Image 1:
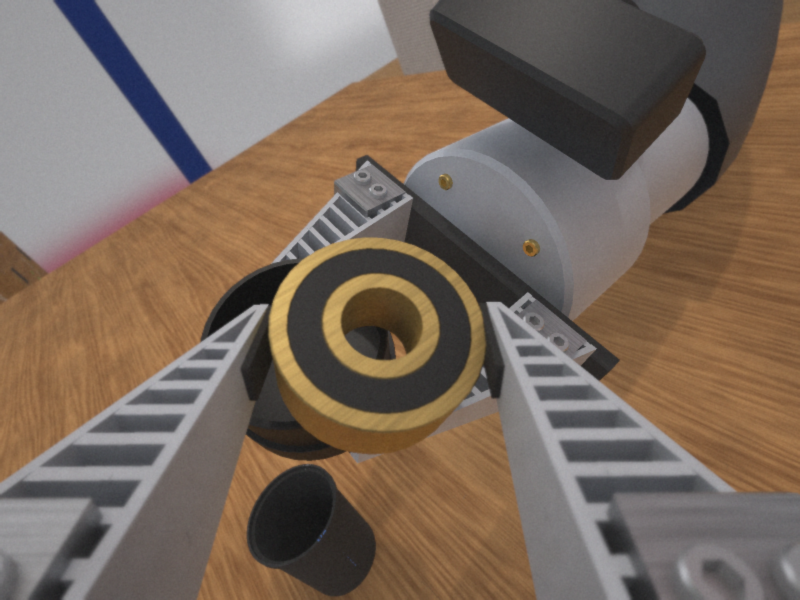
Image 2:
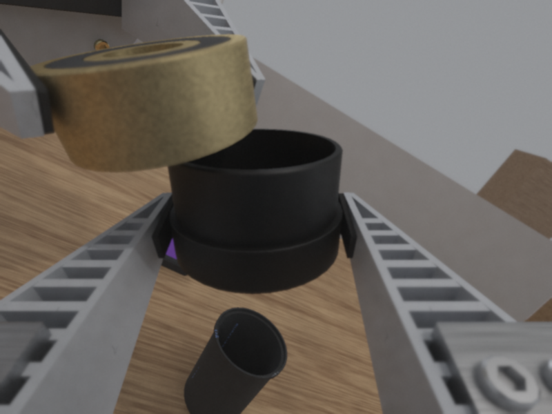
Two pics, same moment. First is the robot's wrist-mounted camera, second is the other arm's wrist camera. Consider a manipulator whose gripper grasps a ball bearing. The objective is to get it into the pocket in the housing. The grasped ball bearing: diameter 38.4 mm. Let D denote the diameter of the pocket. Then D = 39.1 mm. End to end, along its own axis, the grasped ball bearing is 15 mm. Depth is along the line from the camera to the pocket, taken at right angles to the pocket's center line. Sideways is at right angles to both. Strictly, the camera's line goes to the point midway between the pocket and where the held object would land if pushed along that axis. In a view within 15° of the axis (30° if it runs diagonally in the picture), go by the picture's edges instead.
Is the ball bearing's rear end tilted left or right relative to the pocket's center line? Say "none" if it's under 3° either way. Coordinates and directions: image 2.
left

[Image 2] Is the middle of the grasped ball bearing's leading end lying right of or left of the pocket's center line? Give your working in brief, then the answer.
Leading end at (168, 129), pocket at (255, 144)
Gap along the axis ≈ 5.4 mm
Pushed straight in, it lands at (172, 153)
Its miss has a component of 83.3 px left
Scale that way ≈ 4.35 px/mm
Offset = 83.3 / 4.35 = 19.1 mm
Answer: left

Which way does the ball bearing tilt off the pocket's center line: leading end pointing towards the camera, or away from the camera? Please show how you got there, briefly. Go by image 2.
If it were straight, the ball bearing would be seen about 80° from end-on
It's seen about 73° from end-on
Its rear end leans 80 - 73 = 7° towards the camera, so its leading end points away from the camera
Answer: away

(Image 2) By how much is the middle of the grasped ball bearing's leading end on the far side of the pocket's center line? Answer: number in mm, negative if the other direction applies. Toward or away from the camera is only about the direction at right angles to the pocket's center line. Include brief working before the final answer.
Image 2: leading end at (168, 129), pocket at (255, 144)
Image 1: leading end at (371, 357), pocket at (294, 334)
Let g be the gap along the axis, d the offset away from image 2's camera, and s the offset to the right in image 2
s ≈ -19.2 mm
In image 2 it looks 3.6 mm out along the axis: 0.97 g + 0.23 d + 0.03 s = 3.6
In image 1 it looks 11.5 mm across the axis (right is positive): -0.92 d - 0.38 s = 11.5
Solving: g = 5.4 mm, d = -4.6 mm
Answer: -4.6

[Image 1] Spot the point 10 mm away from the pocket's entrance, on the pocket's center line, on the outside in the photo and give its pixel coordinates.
(283, 313)

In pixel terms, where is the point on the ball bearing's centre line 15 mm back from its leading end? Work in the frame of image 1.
(382, 322)

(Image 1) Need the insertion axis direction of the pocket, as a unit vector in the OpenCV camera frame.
[0.01, 0.49, 0.87]

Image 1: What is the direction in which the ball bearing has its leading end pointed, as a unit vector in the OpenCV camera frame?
[-0.18, 0.52, 0.84]

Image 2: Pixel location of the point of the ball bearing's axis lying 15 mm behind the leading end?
(144, 51)

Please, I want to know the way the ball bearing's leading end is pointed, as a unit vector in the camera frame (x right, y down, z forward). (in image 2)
[0.10, 0.82, 0.57]

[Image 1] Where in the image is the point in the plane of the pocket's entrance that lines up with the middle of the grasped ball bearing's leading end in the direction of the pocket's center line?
(373, 366)

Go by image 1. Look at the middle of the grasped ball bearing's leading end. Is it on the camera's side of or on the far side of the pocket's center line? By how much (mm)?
camera's side, 14.2 mm

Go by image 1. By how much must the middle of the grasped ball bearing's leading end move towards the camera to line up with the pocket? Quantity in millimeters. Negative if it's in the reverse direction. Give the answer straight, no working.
-14.2

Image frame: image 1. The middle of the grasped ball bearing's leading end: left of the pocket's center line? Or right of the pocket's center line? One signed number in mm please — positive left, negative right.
-13.7

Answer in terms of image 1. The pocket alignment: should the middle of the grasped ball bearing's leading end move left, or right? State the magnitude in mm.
left, 13.7 mm

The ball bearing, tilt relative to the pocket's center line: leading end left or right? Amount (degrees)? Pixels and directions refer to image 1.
left, 11°
